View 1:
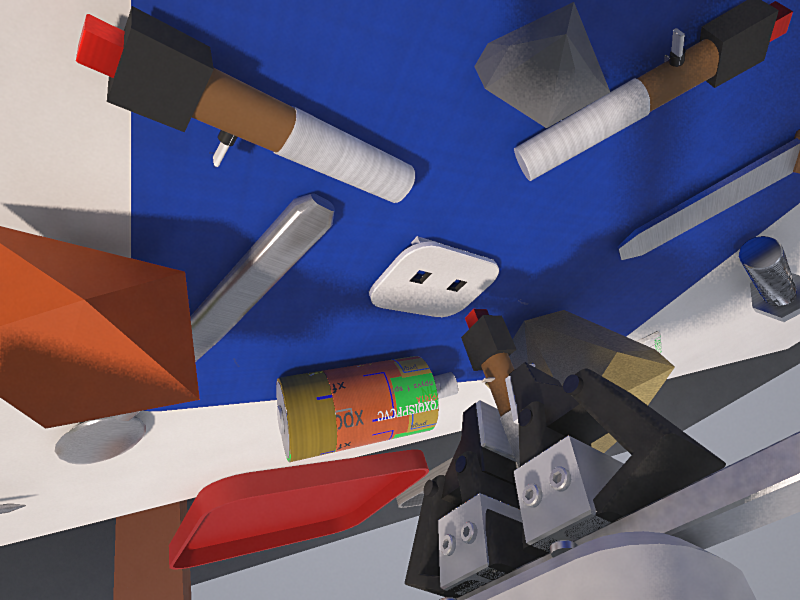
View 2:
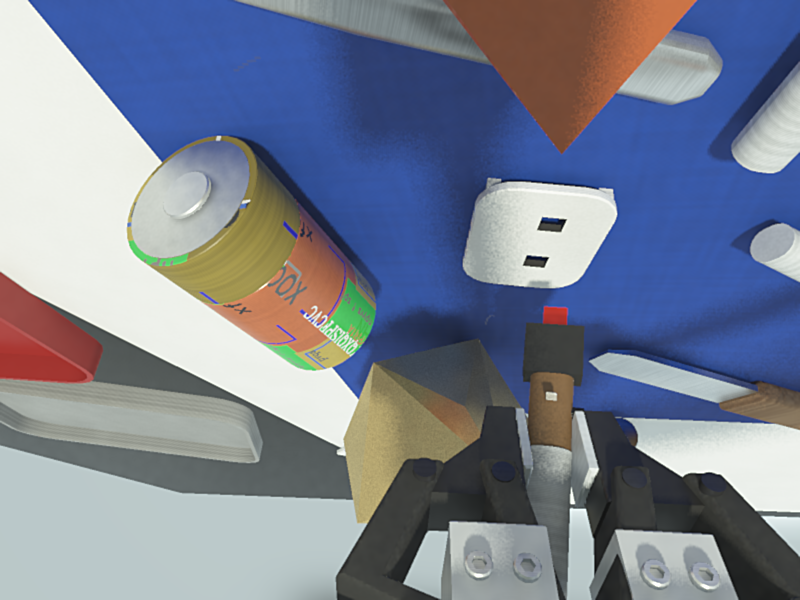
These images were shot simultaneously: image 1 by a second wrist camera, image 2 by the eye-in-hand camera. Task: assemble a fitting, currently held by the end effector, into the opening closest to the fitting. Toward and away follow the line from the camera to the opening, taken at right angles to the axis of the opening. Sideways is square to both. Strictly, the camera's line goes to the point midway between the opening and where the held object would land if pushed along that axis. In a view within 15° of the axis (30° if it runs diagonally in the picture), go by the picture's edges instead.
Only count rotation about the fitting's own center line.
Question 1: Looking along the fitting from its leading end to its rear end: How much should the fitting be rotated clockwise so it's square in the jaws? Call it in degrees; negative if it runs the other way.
-12.0
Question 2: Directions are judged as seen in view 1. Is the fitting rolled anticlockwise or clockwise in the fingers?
Anticlockwise
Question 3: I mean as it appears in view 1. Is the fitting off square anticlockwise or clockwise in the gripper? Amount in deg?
Anticlockwise, 12.0°
